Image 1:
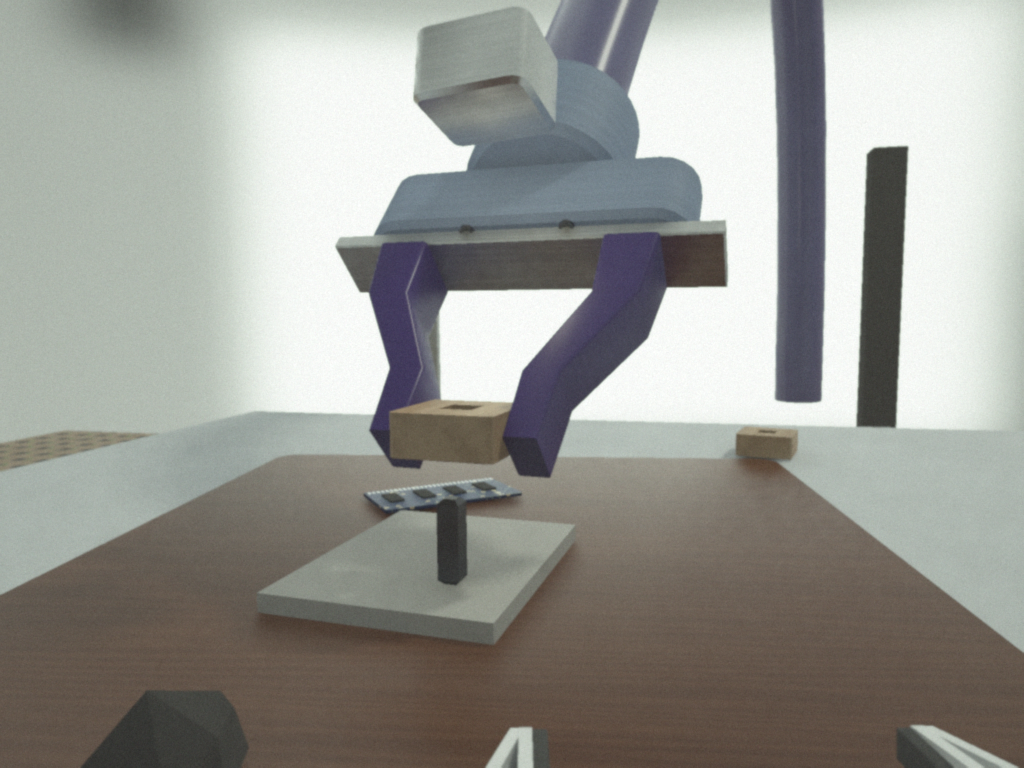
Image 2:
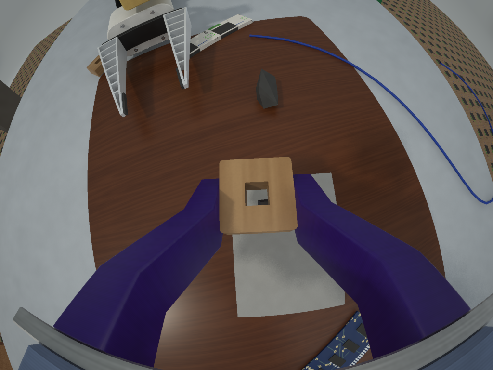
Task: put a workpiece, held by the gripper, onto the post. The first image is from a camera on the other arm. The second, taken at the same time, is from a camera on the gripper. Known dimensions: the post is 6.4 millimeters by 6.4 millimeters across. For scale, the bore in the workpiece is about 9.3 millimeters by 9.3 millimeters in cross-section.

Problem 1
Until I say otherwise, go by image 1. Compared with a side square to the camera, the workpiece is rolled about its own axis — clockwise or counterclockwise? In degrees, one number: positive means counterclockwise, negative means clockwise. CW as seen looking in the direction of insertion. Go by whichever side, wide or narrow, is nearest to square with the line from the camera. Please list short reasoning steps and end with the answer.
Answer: Across its leading end, its midline runs from (413, 448) to (513, 454)
Square to the camera, that would run from (408, 452) to (516, 450)
So it's rolled about 23° clockwise
Answer: -23
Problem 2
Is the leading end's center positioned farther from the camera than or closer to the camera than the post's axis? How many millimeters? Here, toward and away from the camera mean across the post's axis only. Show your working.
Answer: Leading end at (462, 451), post at (451, 497)
Gap along the axis ≈ 13.2 mm
Pushed straight on, it lands at (463, 498)
Its miss has a component of 1.2 px closer to the camera
Scale that way ≈ 0.9 px/mm
Offset = 1.2 / 0.9 = 1.3 mm
Answer: 1.3 mm closer
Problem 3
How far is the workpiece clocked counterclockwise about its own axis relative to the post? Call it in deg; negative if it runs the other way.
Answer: -2
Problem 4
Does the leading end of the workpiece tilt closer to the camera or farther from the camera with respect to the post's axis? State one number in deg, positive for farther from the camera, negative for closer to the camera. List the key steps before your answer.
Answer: If it were straight, the workpiece would be seen about 79° from end-on
It's seen about 79° from end-on
Its top leans 79 - 79 = 0°
Answer: 0
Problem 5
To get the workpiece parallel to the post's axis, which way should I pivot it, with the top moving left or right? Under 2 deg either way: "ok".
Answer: ok
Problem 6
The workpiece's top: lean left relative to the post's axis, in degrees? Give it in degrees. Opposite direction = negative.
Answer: 0
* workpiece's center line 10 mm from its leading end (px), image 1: (461, 415)
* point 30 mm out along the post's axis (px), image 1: (449, 389)
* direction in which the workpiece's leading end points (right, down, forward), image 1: [0.01, 1.00, 0.10]
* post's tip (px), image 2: (264, 205)
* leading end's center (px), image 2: (257, 200)
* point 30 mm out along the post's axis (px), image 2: (266, 189)
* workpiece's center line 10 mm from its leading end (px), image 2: (256, 194)
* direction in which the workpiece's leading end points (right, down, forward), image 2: [0.06, 0.28, 0.96]
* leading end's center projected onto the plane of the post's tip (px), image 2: (257, 205)
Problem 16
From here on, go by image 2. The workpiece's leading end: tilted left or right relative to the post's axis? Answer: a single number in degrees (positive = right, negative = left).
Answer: 0
